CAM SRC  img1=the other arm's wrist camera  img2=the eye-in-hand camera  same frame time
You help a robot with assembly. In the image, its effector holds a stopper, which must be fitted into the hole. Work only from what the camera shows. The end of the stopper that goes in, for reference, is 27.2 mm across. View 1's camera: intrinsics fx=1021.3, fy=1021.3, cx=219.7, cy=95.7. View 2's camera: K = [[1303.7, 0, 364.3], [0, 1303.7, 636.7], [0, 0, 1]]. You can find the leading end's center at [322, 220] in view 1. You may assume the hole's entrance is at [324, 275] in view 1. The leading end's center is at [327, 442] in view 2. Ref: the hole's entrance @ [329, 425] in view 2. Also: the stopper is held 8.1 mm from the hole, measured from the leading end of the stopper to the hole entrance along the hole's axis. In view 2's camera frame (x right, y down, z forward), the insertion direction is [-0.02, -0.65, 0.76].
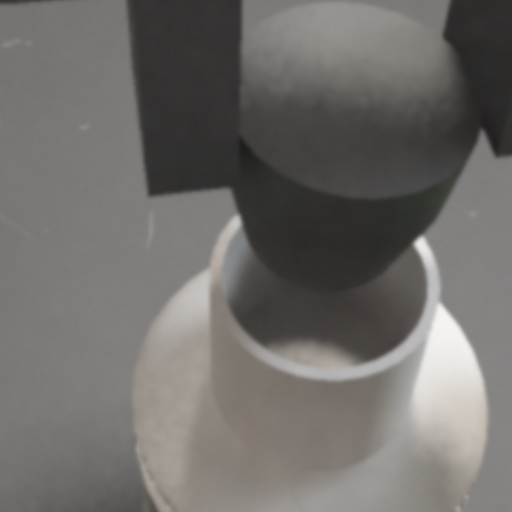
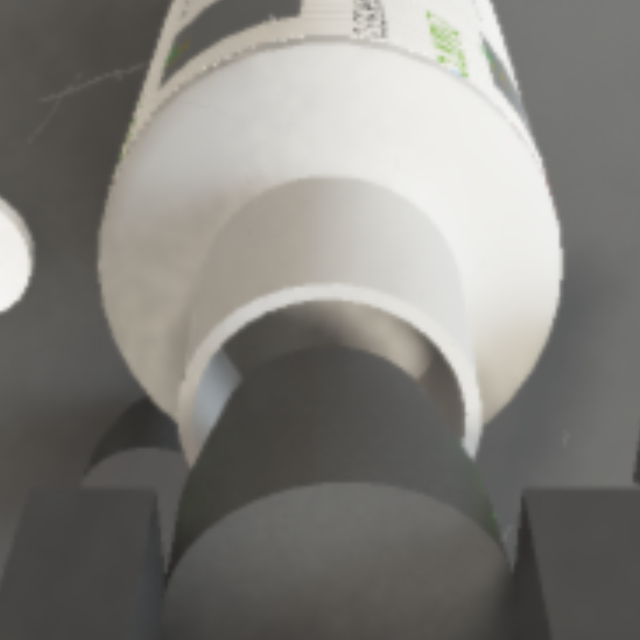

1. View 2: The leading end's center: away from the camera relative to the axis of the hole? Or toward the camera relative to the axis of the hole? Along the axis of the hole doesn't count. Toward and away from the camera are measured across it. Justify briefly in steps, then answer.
View 2: leading end at [327, 442], hole at [329, 425]
View 1: leading end at [322, 220], hole at [324, 275]
Let g be the gap along the axis, d the offset away from view 2's camera, and s the offset to the right in view 2
s ≈ -0.2 mm
In view 2 it looks 1.6 mm out along the axis: 0.52 g + 0.85 d = 1.6
In view 1 it looks 6.9 mm out along the axis: 0.56 g - 0.79 d + 0.25 s = 6.9
Solving: g = 8.1 mm, d = -3.1 mm
Answer: Toward
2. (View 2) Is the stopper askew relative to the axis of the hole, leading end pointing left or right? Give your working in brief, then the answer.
Leading end at [327, 442]
20 mm back along its center line: [338, 582]
If it were straight, that would be at [326, 572]
The difference has a component of 12.2 px right
At about 12.02 px/mm, that's 12.2 / 12.02 = 1.0 mm
Its tail end leans asin(1.0 / 20) = 3° that way, so its leading end points left
Answer: Left
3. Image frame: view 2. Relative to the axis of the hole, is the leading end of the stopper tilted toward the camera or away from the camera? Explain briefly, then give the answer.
If it were straight, the stopper would be seen about 32° from end-on
It's seen about 36° from end-on
Its tail end leans 36 - 32 = 4° away from the camera, so its leading end points toward the camera
Answer: Toward
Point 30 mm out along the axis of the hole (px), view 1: [344, 123]
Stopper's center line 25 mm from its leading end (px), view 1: [353, 93]
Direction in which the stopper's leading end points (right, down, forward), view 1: [-0.06, 0.66, 0.75]
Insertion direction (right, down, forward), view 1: [0.00, 0.69, 0.72]
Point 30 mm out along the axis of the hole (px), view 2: [328, 616]
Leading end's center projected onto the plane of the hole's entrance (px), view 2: [327, 398]
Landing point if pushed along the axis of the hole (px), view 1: [318, 256]
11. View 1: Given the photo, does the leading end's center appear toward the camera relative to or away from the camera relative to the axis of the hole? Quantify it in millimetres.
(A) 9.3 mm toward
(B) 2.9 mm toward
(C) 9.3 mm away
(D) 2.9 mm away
D
